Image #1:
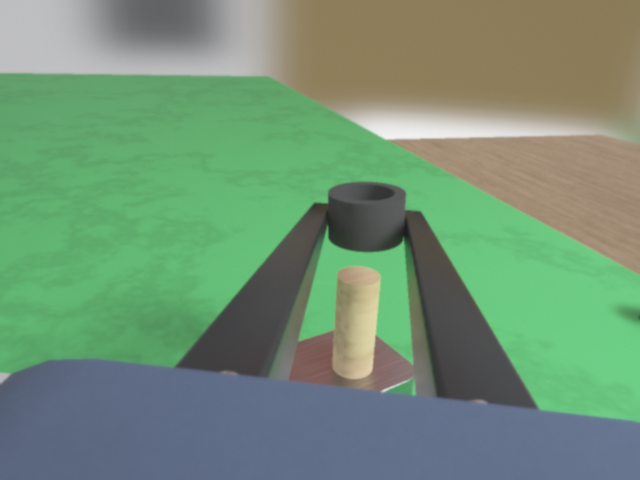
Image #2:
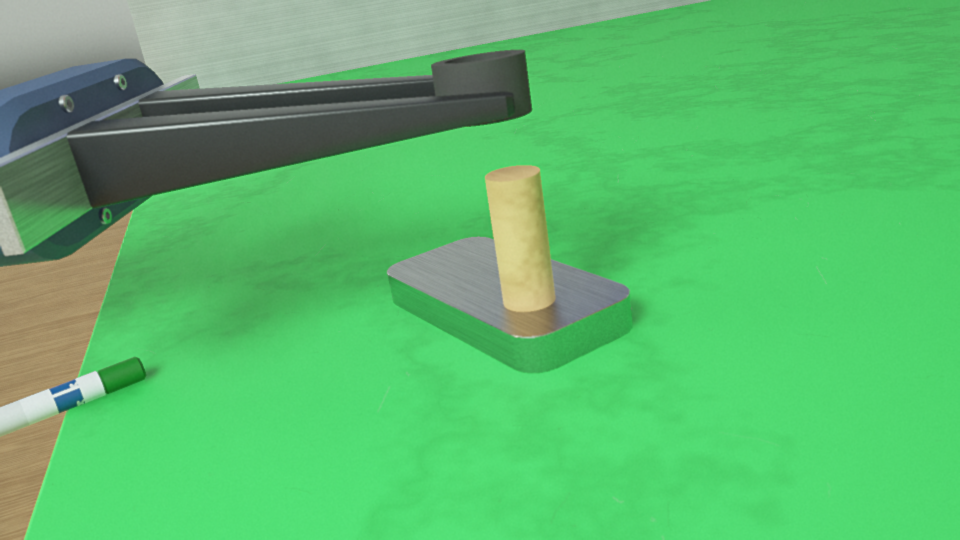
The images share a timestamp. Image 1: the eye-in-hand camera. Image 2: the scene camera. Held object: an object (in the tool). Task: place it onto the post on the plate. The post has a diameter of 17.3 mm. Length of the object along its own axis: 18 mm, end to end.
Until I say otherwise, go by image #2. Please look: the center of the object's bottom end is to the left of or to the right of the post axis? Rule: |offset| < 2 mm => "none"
left

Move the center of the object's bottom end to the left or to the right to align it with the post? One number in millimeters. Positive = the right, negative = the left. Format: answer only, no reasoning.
5.6

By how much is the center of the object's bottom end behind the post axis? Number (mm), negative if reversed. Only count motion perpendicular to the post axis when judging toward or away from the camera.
-1.2

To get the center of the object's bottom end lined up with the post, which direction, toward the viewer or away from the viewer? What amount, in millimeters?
away, 1.2 mm

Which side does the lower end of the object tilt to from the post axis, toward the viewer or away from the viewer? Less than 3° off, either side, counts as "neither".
neither

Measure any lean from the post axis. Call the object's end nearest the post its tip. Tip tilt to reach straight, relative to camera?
2° away from the camera.
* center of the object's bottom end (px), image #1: (365, 237)
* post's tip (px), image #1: (358, 275)
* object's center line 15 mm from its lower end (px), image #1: (366, 199)
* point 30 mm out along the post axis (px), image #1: (363, 204)
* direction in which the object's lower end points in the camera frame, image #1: [0.01, 0.92, 0.38]
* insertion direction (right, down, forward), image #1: [-0.03, 0.92, 0.38]
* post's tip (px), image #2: (512, 173)
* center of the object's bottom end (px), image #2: (486, 117)
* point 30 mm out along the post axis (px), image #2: (499, 76)
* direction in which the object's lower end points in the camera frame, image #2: [0.15, 0.93, 0.34]
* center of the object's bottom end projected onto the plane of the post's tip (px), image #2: (494, 176)
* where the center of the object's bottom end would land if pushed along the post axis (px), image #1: (362, 282)

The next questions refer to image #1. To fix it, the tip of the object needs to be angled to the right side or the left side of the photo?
It needs to be angled to the left side.
